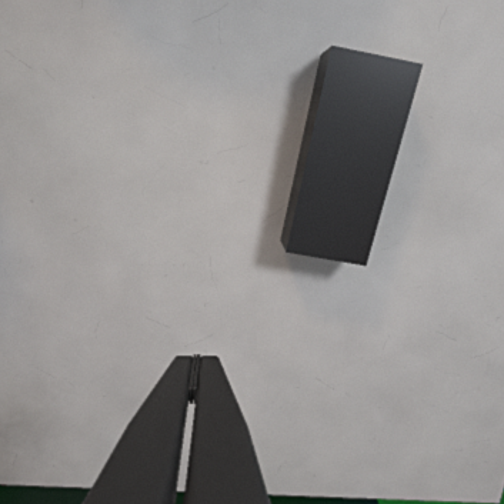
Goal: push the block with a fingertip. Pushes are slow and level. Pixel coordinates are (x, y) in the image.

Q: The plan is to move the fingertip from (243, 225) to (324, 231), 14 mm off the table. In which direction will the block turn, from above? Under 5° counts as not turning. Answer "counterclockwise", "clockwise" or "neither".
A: counterclockwise
